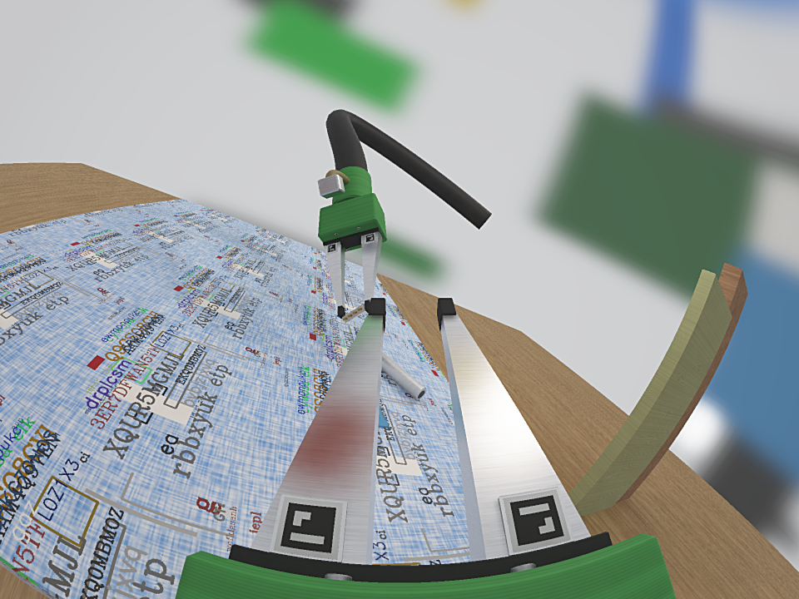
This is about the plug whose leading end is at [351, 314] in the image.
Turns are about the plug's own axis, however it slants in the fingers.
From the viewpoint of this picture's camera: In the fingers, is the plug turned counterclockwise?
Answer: Yes
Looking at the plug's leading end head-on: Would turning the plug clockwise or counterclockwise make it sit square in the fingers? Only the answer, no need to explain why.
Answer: Clockwise
